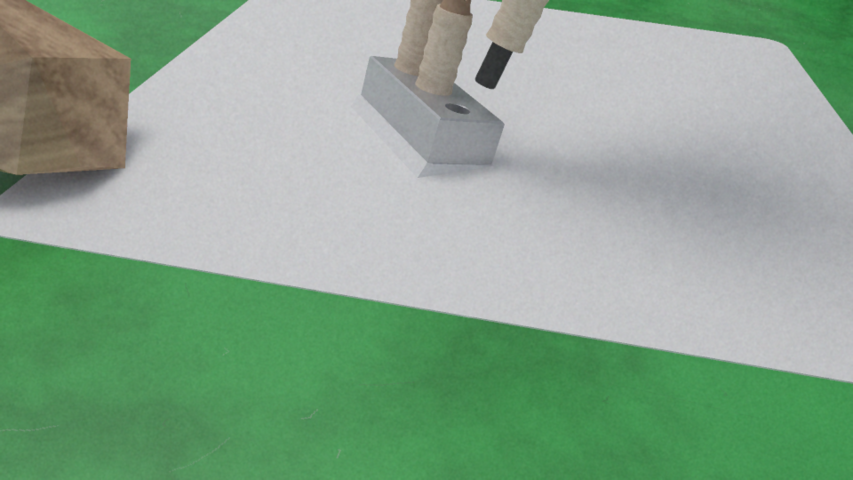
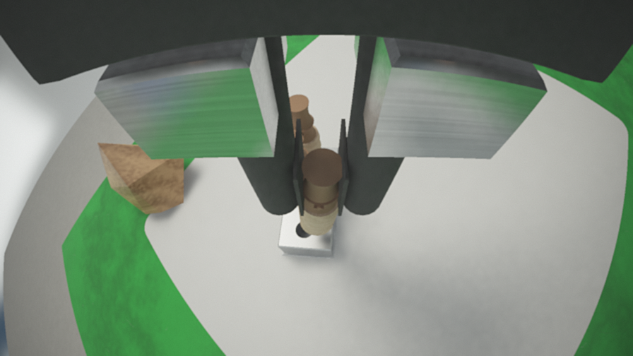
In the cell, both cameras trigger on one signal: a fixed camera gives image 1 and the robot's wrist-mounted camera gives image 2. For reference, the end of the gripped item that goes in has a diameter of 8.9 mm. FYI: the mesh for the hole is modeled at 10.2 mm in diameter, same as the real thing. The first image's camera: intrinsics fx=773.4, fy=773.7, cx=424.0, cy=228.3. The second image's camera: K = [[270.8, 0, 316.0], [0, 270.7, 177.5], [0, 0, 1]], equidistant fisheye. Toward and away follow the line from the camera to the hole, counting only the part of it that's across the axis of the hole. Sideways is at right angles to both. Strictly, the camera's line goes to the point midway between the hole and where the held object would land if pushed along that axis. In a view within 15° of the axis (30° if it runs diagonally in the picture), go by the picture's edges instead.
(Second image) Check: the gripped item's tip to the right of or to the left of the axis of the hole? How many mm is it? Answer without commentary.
Right, 6.5 mm
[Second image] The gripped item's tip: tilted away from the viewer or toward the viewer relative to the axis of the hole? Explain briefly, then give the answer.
Tip at (316, 226)
50 mm back along its center line: (319, 196)
If it were straight, that would be at (300, 185)
The difference has a component of 17.2 px toward the viewer
At about 2.57 px/mm, that's 17.2 / 2.57 = 6.7 mm
Its back end leans asin(6.7 / 50) = 8° that way, so its tip points away from the viewer
So: Away
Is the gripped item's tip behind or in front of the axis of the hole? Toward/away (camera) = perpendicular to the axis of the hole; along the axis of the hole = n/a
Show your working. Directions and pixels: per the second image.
The second image: tip at (316, 226), hole at (304, 229)
The first image: tip at (484, 84), hole at (457, 108)
Let g be the gap along the axis, d the offset away from the second image's camera, and s the offset to the right in the second image
s ≈ 6.5 mm
In the second image it looks -1.5 mm out along the axis: 0.32 g + 0.95 d - 0.06 s = -1.5
In the first image it looks 12.0 mm out along the axis: 0.95 g + 0.14 d + 0.27 s = 12.0
Solving: g = 11.5 mm, d = -5.1 mm
So: In front
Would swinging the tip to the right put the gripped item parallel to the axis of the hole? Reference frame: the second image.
Yes
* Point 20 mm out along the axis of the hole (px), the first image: (471, 60)
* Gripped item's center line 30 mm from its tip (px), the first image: (519, 13)
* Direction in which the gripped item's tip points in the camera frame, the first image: [-0.40, 0.81, 0.43]
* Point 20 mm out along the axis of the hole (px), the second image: (298, 218)
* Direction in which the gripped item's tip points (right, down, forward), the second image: [-0.03, 0.38, 0.92]
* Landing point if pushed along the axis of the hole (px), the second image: (318, 232)
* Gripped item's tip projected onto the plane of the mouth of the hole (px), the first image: (476, 111)
